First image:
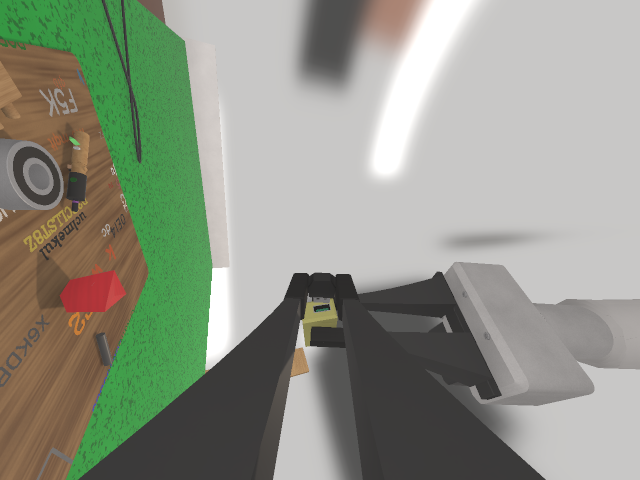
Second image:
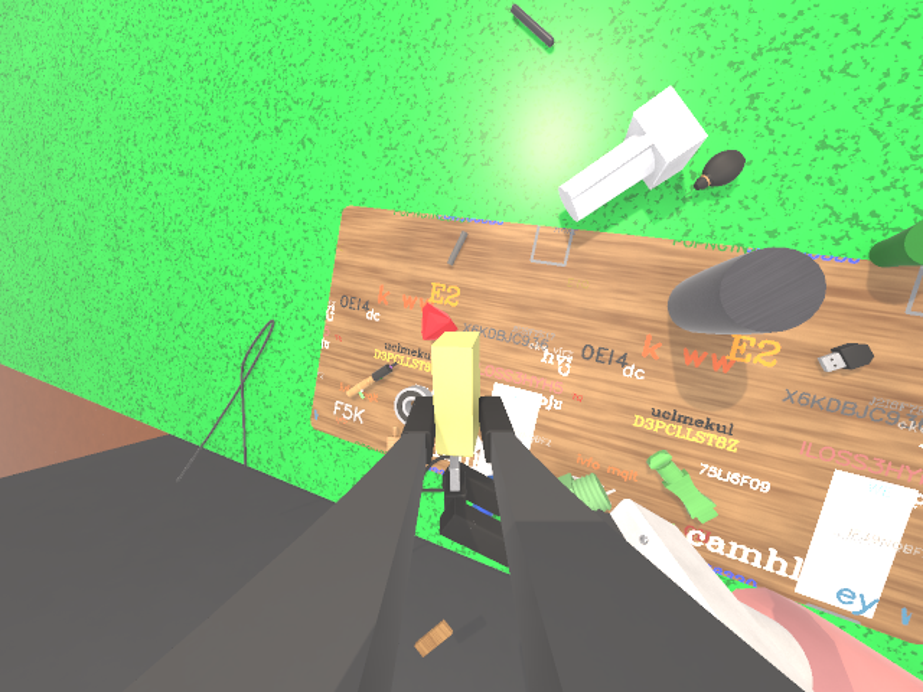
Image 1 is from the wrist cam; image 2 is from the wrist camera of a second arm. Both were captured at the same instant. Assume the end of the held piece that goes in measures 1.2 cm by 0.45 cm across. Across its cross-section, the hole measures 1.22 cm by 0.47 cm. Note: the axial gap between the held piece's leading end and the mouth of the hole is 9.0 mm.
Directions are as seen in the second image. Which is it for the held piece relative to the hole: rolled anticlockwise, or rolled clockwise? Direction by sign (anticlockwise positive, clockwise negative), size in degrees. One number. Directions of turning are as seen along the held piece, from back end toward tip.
-11

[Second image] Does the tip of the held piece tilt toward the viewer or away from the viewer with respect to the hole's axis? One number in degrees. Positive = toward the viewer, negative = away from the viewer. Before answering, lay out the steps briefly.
Tip at (454, 461)
20 mm back along its center line: (455, 496)
If it were straight, that would be at (455, 496)
The difference has a component of 0.0 px toward the viewer
At about 1.49 px/mm, that's 0.0 / 1.49 = 0.0 mm
Its back end leans asin(0.0 / 20) = 0° that way
Answer: 0

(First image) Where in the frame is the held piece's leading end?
(321, 300)

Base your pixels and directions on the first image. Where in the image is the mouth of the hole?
(321, 308)

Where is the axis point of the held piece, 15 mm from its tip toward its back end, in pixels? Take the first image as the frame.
(321, 289)

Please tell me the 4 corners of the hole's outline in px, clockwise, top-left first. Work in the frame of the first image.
(313, 306), (329, 304), (330, 309), (314, 312)

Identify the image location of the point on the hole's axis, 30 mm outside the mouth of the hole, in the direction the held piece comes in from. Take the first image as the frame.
(322, 286)

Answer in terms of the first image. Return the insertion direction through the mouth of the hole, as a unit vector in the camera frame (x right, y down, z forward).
[-0.01, 0.70, 0.71]

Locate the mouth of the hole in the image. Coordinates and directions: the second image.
(457, 444)

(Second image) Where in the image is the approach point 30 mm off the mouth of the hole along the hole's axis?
(459, 498)

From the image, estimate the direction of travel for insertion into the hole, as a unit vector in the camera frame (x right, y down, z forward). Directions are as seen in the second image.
[-0.02, -0.96, -0.27]

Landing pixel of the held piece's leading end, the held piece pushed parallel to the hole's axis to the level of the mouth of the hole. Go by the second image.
(453, 444)

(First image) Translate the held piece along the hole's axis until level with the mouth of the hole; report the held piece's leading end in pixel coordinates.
(321, 305)
